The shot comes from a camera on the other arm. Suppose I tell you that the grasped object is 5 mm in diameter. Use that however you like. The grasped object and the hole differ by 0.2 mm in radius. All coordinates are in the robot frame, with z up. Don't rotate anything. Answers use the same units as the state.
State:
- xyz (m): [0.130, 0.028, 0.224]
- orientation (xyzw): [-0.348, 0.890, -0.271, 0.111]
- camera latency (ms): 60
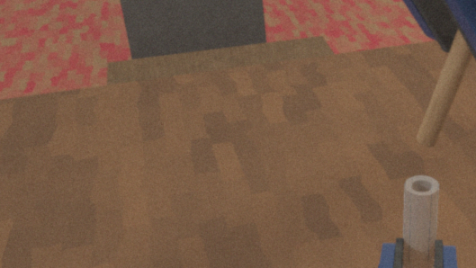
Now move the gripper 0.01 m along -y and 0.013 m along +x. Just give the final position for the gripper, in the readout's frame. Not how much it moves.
[0.143, 0.018, 0.224]
